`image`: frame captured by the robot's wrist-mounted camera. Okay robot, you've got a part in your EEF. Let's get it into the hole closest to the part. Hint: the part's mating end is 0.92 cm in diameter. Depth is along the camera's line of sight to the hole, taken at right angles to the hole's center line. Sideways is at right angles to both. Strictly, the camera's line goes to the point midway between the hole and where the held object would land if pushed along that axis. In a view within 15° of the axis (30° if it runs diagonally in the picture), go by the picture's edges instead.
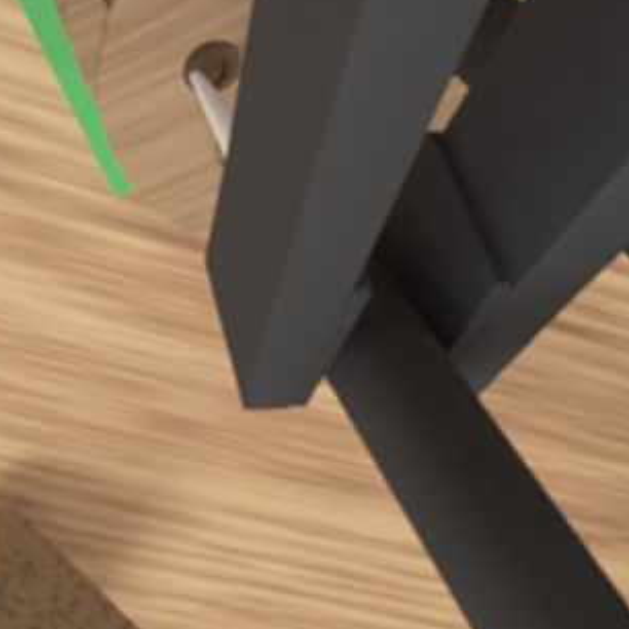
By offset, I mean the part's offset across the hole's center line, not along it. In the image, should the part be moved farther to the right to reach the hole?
Yes
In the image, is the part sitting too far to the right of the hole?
No
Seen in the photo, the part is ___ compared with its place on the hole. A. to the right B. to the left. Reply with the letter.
B
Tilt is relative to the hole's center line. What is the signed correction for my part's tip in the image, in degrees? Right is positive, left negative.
2°
